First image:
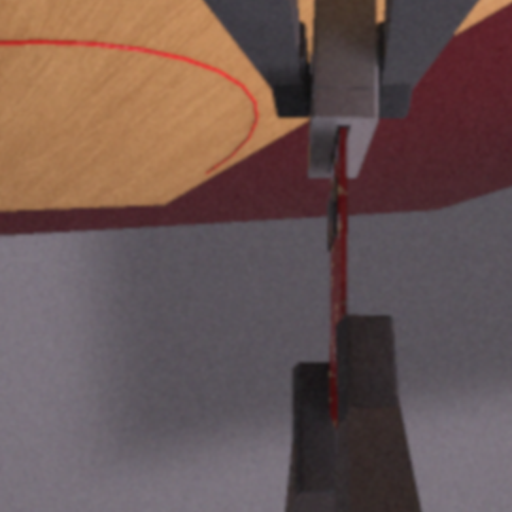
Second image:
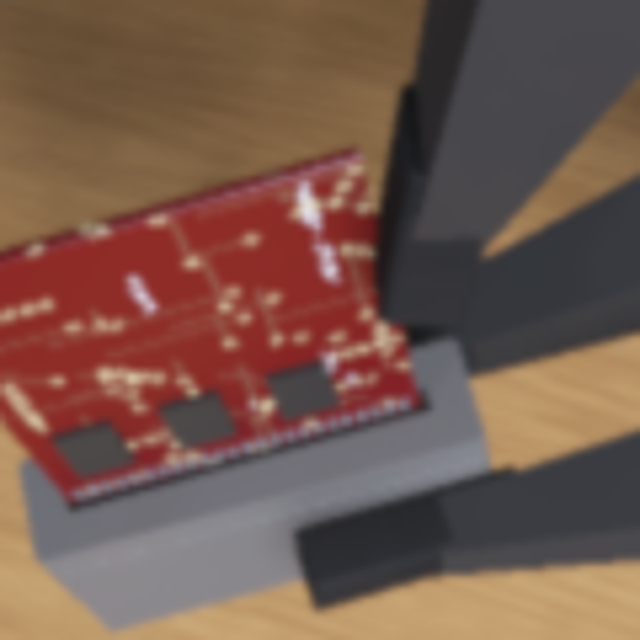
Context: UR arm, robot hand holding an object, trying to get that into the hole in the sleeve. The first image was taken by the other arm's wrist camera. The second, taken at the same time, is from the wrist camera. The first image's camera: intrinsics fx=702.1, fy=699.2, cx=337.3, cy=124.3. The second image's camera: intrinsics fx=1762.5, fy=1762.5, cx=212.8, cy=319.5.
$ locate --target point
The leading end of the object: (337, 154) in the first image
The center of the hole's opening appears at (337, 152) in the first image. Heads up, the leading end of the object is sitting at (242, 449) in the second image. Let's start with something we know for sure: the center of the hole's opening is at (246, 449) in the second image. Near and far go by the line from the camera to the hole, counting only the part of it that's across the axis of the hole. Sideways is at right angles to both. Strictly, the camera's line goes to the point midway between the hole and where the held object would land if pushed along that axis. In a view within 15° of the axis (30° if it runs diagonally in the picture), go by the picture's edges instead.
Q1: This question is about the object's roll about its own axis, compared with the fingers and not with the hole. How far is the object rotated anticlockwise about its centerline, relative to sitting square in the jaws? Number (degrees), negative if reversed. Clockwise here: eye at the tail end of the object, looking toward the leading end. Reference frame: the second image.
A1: 10.2
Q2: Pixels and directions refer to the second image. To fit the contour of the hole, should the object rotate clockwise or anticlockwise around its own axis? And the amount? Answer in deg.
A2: 0.0 degrees
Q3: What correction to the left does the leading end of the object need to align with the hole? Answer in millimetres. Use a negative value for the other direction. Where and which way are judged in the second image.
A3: -0.4
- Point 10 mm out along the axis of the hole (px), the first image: (337, 187)
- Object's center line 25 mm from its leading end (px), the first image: (337, 244)
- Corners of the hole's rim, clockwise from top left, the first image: (337, 124), (351, 125), (338, 173), (327, 173)
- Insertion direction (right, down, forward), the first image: [0.01, -0.96, 0.29]
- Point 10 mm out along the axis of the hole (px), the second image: (232, 424)
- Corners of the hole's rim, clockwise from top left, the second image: (64, 489), (425, 387), (432, 409), (69, 511)
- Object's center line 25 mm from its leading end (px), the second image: (207, 382)
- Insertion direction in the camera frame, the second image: [0.20, 0.40, 0.89]
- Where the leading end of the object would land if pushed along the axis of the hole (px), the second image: (243, 450)
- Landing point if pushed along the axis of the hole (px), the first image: (337, 152)
